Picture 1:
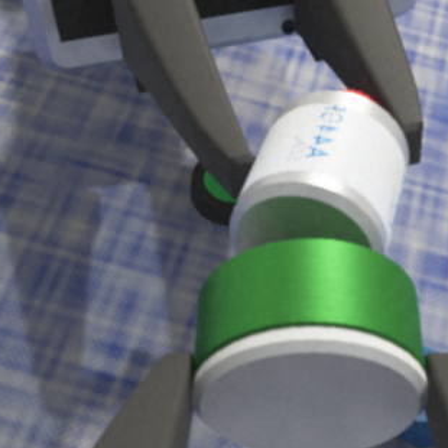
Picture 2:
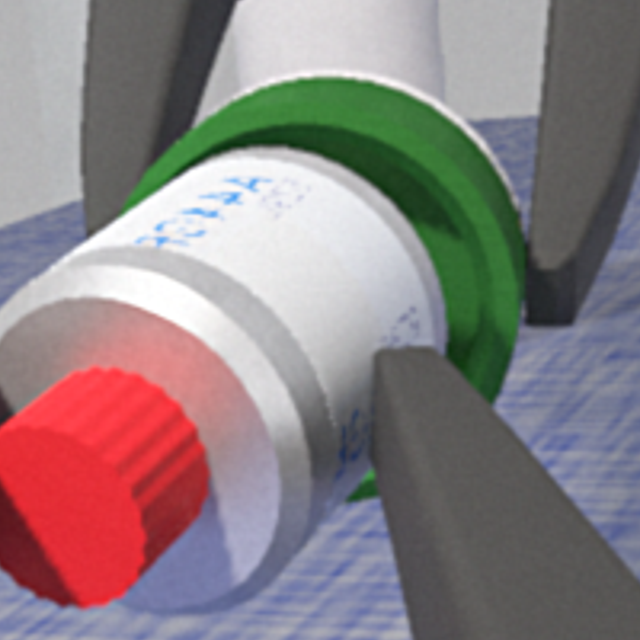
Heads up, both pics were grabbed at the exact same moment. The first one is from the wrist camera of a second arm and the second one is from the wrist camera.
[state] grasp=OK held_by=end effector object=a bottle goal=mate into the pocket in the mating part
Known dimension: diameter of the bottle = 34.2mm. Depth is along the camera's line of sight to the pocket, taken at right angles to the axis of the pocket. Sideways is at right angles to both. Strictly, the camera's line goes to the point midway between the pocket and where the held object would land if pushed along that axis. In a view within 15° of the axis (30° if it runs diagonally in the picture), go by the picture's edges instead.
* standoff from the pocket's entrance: 11.8 mm
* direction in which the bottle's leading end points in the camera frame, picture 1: [-0.25, 0.71, -0.66]
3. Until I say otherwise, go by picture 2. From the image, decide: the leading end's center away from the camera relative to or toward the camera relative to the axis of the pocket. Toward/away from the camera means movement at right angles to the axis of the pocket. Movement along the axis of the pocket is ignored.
toward
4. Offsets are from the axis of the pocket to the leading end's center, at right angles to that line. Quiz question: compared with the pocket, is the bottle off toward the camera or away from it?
Toward it
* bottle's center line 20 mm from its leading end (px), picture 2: (209,377)
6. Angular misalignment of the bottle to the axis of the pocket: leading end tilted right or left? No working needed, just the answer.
right
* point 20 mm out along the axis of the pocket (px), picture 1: (305,233)
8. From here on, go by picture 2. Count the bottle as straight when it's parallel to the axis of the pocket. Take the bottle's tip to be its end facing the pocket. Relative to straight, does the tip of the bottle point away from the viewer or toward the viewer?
toward
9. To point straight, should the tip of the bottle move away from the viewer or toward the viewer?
away
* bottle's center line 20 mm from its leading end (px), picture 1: (323,192)
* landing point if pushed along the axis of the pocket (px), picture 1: (304,296)
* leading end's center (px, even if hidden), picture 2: (294,300)
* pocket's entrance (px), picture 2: (305,309)
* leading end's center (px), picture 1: (303,251)
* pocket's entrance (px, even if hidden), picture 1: (307,307)
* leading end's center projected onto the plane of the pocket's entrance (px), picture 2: (312,272)
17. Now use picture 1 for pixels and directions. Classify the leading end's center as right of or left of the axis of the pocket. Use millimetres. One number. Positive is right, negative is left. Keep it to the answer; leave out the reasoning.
-0.5
